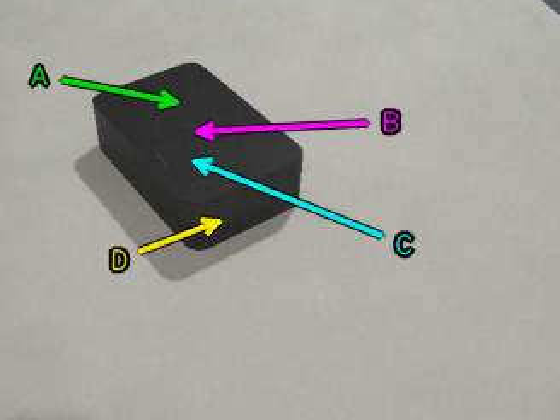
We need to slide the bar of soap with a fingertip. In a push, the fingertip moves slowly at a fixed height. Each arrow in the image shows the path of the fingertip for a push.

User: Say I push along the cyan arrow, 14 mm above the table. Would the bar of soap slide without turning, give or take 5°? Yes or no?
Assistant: No

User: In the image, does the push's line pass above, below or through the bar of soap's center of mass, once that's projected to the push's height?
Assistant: Below it

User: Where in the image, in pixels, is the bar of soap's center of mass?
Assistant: (194, 148)

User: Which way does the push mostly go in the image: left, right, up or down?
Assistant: left

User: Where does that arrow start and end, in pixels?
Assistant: From (381, 235) to (195, 161)
